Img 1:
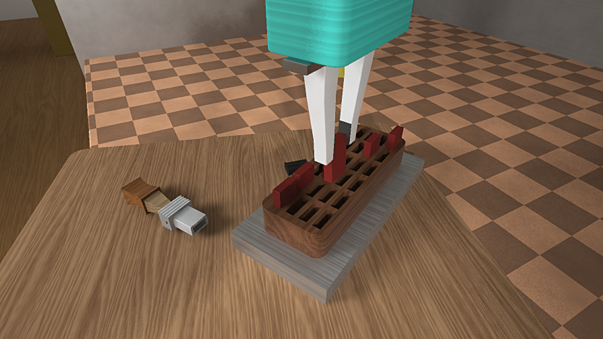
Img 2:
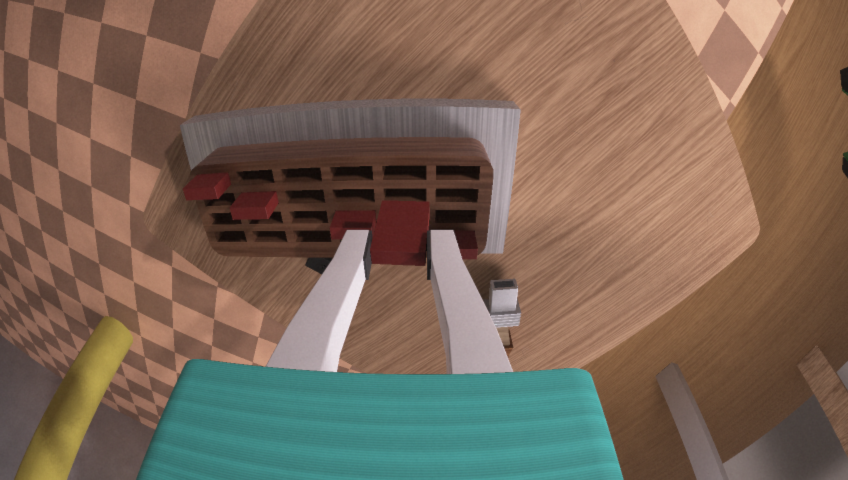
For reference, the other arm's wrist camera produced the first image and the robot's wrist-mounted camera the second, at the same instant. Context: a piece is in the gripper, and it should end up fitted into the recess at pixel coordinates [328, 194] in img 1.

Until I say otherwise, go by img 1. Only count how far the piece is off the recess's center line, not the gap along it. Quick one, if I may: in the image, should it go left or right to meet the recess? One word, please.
left
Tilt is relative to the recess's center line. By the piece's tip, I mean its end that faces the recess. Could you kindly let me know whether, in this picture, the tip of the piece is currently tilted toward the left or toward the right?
The tip is tilted toward the right.
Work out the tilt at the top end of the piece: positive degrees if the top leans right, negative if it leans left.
-4°
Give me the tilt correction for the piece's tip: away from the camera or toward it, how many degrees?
Away from the camera, 6°
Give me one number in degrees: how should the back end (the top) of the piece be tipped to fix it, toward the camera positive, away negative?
+6°
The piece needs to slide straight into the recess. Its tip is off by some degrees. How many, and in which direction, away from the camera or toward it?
6 degrees, toward the camera.
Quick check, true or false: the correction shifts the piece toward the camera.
False
